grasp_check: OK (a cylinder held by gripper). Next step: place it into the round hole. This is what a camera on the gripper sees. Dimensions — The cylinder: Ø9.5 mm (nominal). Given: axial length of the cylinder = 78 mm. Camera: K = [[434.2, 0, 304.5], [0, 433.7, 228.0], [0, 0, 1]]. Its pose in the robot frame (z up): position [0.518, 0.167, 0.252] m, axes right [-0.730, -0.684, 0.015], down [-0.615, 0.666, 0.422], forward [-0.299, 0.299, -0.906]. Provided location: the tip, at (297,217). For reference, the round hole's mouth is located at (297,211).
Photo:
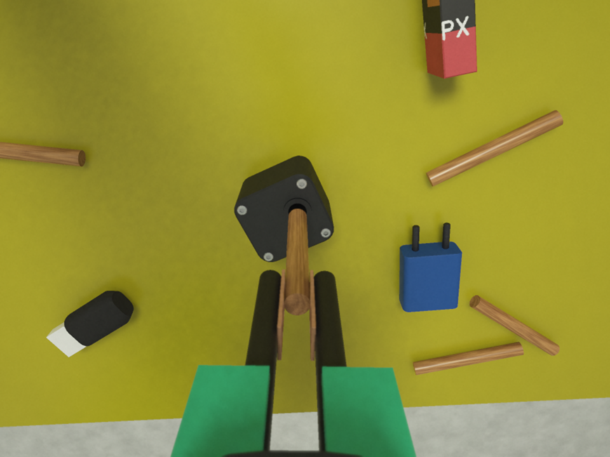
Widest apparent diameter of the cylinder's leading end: 18 px
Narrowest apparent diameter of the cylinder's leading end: 17 px
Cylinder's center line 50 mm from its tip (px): (297,265)
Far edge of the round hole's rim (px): (297,220)
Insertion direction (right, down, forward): [-0.01, -0.42, 0.91]
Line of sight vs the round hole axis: 23 degrees
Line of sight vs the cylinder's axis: 24 degrees
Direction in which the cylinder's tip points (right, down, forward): [-0.01, -0.42, 0.91]
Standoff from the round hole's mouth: 6.7 mm
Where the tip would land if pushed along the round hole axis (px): (297,212)
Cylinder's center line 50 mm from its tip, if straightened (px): (297,265)
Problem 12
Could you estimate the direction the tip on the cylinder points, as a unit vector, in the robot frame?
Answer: [0.00, 0.00, -1.00]
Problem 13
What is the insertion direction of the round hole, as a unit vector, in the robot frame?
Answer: [0.00, 0.00, -1.00]
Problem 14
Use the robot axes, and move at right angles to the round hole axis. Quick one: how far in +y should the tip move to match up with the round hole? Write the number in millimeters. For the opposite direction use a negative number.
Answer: -0.1
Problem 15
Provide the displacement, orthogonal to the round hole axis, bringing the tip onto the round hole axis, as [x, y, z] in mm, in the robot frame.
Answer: [0.1, -0.1, 0.0]
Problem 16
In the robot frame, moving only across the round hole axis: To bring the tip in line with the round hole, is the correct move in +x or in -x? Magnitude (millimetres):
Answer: +x, 0.1 mm
